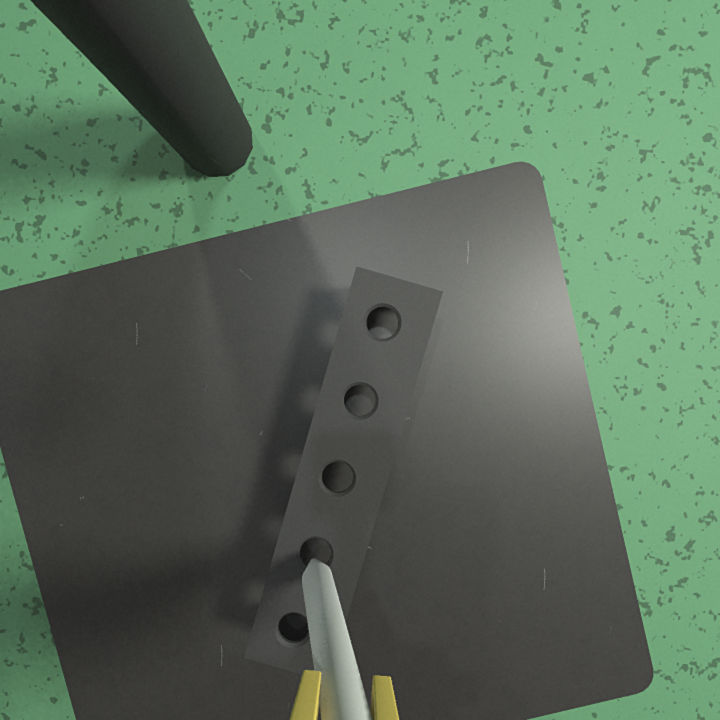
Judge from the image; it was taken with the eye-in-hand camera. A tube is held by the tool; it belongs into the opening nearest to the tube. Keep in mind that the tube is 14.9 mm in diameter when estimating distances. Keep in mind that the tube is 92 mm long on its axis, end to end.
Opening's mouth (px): (314, 554)
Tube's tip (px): (313, 561)
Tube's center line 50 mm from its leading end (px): (329, 636)
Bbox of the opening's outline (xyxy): [299, 539, 330, 570]
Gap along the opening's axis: 2.1 mm
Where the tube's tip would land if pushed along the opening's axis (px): (314, 559)
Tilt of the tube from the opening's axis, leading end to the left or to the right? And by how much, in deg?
Left, 14°
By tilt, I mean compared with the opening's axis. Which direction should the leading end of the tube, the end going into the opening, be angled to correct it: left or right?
right
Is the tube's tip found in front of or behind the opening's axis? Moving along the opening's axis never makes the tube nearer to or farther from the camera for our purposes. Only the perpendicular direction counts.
Behind
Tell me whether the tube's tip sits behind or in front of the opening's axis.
Behind
